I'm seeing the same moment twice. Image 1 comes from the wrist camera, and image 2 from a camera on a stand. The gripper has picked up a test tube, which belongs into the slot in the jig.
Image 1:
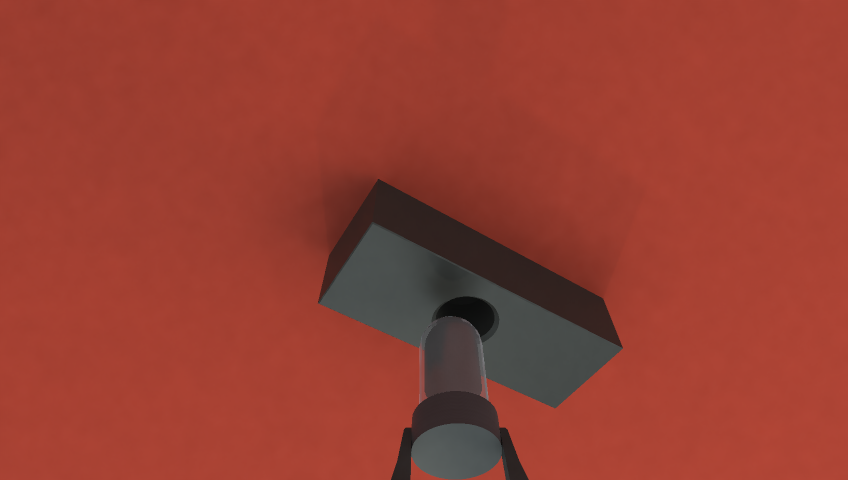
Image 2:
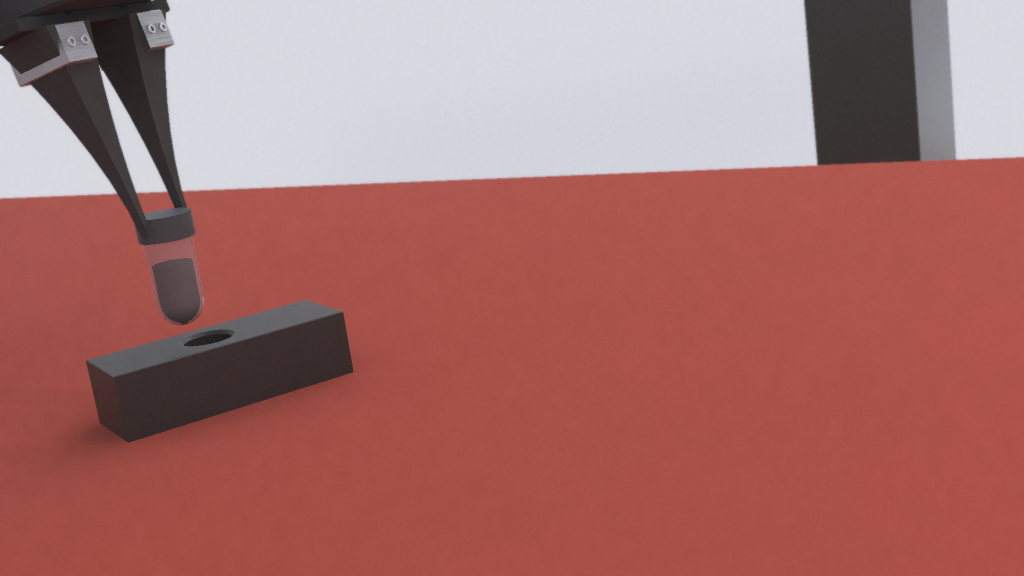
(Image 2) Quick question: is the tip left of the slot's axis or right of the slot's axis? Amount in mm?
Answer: left, 8.7 mm
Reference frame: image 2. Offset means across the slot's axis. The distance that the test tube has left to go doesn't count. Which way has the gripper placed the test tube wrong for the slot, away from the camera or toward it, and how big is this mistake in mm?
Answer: Toward the camera, 0.9 mm.
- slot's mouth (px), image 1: (465, 322)
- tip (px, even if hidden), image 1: (449, 326)
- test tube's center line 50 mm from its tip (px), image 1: (456, 447)
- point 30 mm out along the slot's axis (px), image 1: (470, 383)
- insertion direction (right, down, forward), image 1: [0.00, -0.56, 0.83]
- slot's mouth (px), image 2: (207, 337)
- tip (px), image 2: (184, 323)
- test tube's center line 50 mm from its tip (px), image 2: (162, 217)
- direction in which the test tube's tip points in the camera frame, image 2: [0.14, 0.96, 0.24]
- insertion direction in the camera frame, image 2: [0.14, 0.96, 0.24]
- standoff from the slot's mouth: 8.9 mm
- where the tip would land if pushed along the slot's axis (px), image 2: (188, 342)
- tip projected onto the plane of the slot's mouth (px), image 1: (448, 309)
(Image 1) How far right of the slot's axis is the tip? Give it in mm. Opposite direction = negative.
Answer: -5.7
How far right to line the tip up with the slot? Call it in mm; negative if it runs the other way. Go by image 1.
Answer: 5.7
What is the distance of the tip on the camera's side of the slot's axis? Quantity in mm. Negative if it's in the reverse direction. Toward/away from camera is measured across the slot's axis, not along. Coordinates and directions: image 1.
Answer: 6.6
